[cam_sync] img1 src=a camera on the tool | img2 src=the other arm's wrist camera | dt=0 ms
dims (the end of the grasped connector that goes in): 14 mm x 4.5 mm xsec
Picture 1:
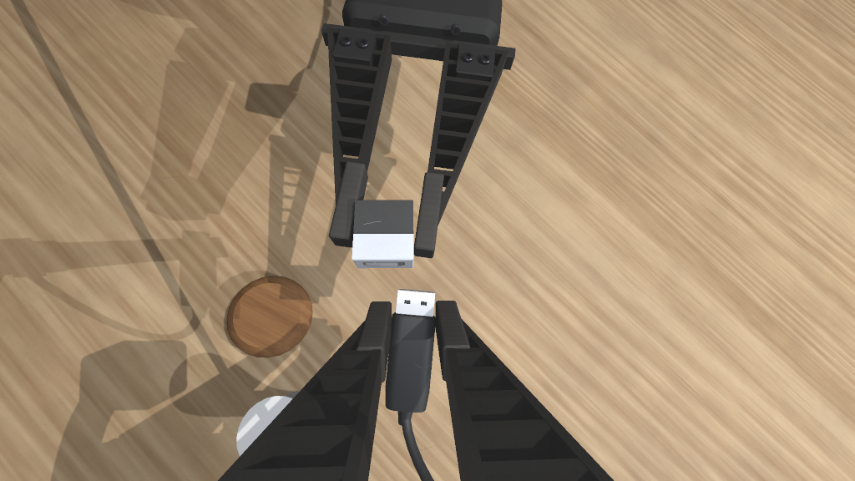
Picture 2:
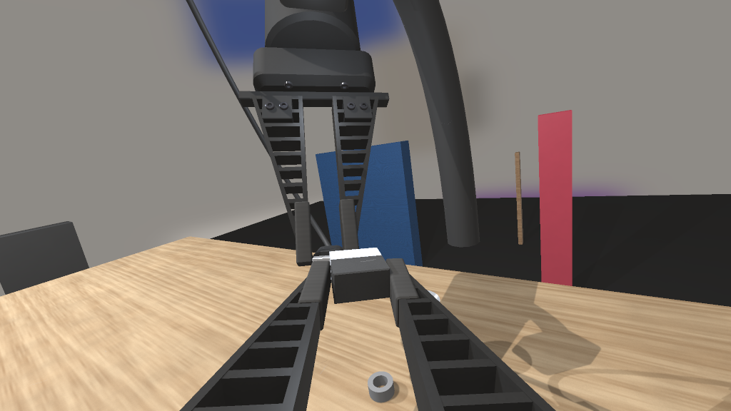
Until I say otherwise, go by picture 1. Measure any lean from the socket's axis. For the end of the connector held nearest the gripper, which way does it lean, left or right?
left

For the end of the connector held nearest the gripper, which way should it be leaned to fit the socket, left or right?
right

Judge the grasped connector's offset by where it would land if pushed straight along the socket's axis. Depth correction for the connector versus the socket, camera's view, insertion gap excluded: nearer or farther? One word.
nearer

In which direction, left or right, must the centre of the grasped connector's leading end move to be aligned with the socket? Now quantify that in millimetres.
left, 12.3 mm

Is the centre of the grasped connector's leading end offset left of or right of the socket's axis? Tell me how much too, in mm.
right, 12.3 mm

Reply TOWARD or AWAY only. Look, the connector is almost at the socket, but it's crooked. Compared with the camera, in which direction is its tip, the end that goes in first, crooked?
TOWARD
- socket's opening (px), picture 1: (384, 264)
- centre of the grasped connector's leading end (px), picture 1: (416, 290)
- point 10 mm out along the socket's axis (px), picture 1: (383, 290)
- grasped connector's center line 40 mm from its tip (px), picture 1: (406, 398)
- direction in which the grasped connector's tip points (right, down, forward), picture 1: [0.09, -0.99, 0.07]
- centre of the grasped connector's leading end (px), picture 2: (326, 262)
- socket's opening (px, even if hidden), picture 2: (353, 261)
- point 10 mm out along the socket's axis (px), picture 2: (350, 253)
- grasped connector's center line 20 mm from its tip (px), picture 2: (329, 256)
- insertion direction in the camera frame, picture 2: [0.18, 0.21, -0.96]
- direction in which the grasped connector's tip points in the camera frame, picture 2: [0.07, -0.05, -1.00]
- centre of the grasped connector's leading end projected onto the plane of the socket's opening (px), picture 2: (327, 270)
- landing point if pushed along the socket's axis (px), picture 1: (416, 266)
